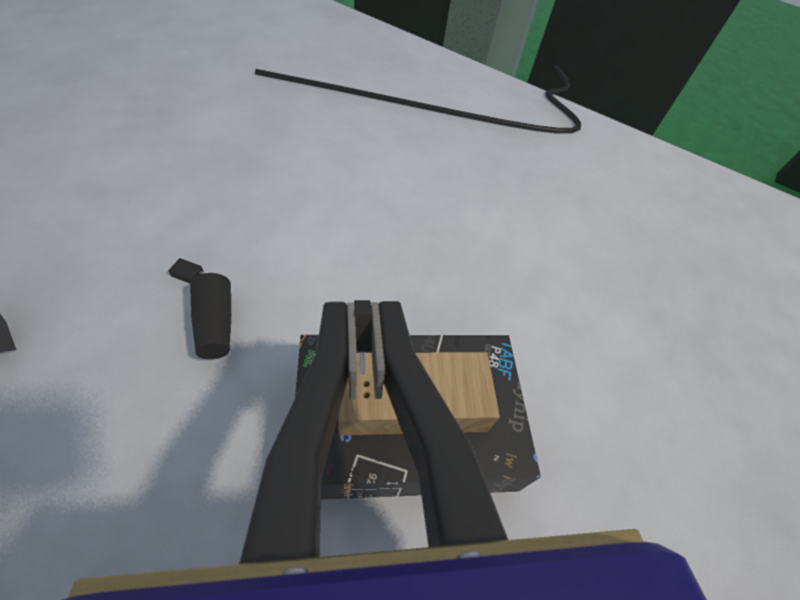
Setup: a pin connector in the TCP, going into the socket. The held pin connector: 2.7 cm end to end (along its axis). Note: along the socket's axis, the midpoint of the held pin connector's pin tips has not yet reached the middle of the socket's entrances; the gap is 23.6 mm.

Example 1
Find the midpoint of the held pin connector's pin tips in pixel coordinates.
[362, 369]
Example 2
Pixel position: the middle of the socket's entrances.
[366, 389]
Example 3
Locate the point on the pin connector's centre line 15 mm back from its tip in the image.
[362, 334]
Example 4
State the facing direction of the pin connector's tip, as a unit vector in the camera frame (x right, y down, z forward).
[-0.04, 0.91, 0.41]
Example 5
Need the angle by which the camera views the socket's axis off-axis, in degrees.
23.2
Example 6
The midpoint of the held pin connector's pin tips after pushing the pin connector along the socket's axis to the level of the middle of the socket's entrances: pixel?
[360, 394]
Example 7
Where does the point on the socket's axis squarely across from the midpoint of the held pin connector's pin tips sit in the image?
[368, 364]
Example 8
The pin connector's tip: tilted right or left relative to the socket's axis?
Right
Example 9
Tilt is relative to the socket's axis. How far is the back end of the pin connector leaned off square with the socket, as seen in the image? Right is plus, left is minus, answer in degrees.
-3.1°
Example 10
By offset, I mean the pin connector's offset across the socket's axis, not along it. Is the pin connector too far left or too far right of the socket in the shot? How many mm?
Left, 2.2 mm
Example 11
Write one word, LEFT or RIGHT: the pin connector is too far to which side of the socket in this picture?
LEFT
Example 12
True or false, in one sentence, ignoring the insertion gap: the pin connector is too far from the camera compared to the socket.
False, it is not too far from the camera.
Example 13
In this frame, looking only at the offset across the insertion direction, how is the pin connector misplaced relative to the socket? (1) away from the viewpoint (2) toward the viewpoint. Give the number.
2
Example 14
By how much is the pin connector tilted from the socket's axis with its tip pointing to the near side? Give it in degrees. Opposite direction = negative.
30.9
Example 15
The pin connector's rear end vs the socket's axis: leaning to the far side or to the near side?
Far side
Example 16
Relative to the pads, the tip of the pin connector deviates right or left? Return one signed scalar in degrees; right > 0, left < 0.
0.2
